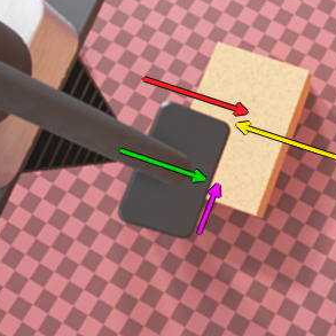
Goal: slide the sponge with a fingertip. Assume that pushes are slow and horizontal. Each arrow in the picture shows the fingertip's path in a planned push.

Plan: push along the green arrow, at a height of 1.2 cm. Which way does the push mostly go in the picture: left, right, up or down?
right

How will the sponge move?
It slides, and turns counterclockwise by about 20° (seen from above).
